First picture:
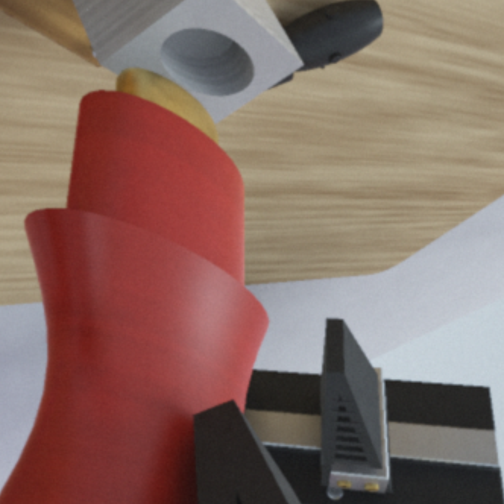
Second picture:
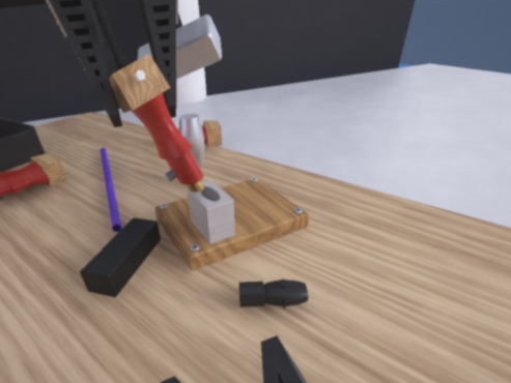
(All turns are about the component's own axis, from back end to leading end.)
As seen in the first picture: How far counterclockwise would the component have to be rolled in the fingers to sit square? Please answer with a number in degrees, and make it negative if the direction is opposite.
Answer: -12
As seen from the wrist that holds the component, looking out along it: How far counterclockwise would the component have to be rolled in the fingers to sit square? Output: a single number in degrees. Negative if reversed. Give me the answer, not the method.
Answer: -12
